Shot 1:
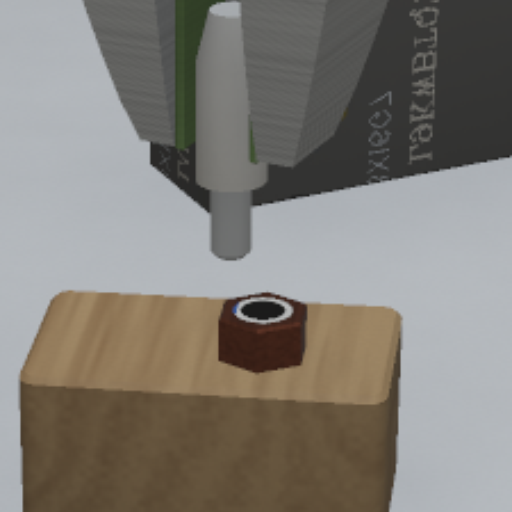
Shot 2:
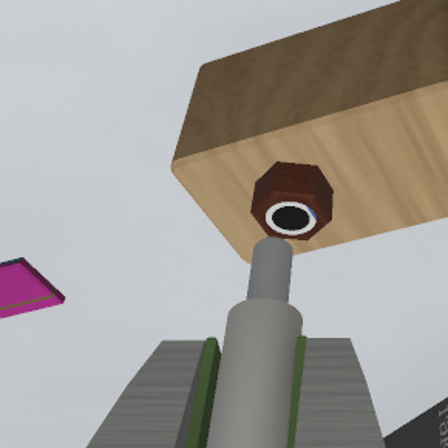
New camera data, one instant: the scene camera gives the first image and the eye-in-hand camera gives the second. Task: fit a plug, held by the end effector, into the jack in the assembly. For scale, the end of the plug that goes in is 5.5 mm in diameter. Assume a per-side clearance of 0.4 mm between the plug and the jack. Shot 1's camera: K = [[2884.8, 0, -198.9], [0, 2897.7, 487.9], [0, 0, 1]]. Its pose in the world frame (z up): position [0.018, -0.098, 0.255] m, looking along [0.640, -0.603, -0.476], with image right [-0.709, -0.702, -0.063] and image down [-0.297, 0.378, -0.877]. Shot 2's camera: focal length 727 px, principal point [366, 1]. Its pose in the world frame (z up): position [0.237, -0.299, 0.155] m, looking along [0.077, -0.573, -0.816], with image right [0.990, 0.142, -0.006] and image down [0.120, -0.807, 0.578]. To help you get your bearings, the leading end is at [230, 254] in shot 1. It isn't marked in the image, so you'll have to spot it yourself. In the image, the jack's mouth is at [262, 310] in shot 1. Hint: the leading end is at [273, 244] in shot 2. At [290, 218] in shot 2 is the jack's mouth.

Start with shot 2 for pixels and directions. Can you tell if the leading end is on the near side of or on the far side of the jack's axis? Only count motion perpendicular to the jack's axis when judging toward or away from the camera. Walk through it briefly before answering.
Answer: Shot 2: leading end at [273, 244], jack at [290, 218]
Shot 1: leading end at [230, 254], jack at [262, 310]
Let g be the gap along the axis, d the offset away from shot 2's camera, and s the offset to the right in shot 2
s ≈ -2.1 mm
In shot 2 it looks 3.7 mm out along the axis: 0.79 g + 0.61 d + 0.01 s = 3.7
In shot 1 it looks -4.4 mm across the axis (right is positive): 0.59 d - 0.81 s = -4.4
Solving: g = 12.7 mm, d = -10.3 mm
Final answer: near side
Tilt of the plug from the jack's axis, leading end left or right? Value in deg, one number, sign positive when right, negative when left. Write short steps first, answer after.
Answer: Leading end at [273, 244]
20 mm back along its center line: [256, 391]
If it were straight, that would be at [255, 389]
The difference has a component of 1.7 px right
At about 8.51 px/mm, that's 1.7 / 8.51 = 0.2 mm
Its back end leans asin(0.2 / 20) = 1° that way, so its leading end points left
Final answer: -1
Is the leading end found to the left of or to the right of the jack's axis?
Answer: left
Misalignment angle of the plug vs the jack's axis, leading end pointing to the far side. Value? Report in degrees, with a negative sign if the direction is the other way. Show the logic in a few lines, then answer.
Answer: Leading end at [273, 244]
20 mm back along its center line: [256, 391]
If it were straight, that would be at [255, 389]
The difference has a component of 1.5 px to the far side
At about 4.29 px/mm, that's 1.5 / 4.29 = 0.3 mm
Its back end leans asin(0.3 / 20) = 1° that way, so its leading end points to the near side
Final answer: -1
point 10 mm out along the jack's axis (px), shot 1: [263, 244]
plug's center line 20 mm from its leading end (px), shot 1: [232, 115]
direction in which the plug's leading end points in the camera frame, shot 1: [0.06, 0.89, 0.46]
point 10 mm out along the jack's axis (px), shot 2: [285, 272]
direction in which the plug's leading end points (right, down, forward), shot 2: [0.00, -0.59, 0.80]
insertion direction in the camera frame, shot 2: [0.01, -0.58, 0.82]
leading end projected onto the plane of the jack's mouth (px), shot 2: [283, 174]
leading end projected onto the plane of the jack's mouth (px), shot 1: [229, 340]
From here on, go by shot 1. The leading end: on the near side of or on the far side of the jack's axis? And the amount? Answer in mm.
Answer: 9.5 mm to the near side
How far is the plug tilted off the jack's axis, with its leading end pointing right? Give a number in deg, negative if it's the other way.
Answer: 0
